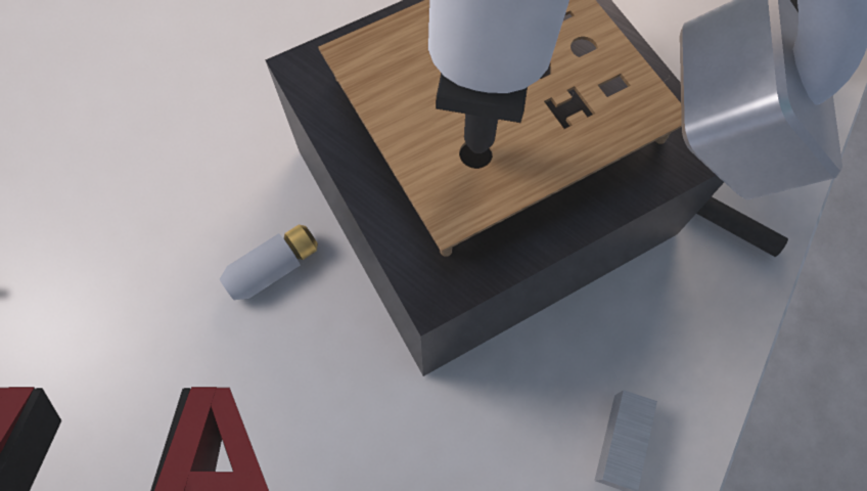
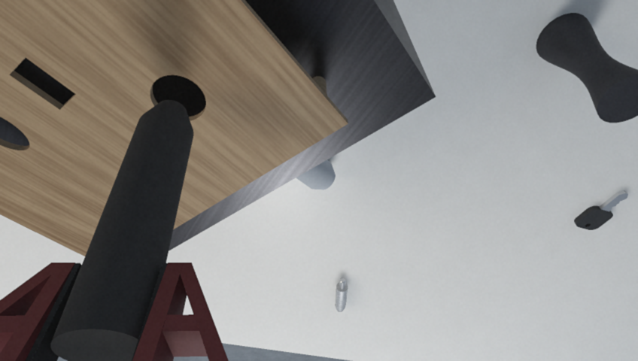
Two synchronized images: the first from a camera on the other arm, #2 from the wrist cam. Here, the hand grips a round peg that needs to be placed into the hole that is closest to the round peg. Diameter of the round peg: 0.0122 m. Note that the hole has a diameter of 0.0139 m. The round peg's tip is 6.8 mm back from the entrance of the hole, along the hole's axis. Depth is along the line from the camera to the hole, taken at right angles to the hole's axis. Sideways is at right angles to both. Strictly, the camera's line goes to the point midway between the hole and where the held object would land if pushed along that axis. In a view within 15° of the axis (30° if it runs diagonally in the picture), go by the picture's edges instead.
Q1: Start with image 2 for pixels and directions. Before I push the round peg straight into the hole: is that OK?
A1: No. Tilt the round peg's rear end 3.5° to the left, pivoting on its tip. Then guide it straight in.
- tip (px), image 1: (478, 145)
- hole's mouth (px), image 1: (476, 153)
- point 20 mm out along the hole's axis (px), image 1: (479, 127)
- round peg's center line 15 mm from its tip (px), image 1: (480, 127)
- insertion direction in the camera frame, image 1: [0.00, 0.37, 0.93]
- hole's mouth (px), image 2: (178, 99)
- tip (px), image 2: (171, 112)
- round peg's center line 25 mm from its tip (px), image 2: (149, 185)
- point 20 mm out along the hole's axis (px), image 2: (157, 149)
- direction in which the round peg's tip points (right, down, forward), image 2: [-0.09, -0.69, 0.72]
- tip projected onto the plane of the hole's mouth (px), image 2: (178, 97)
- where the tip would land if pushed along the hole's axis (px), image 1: (477, 153)
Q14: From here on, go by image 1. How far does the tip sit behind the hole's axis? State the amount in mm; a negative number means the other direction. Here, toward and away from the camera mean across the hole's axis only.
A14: -0.1
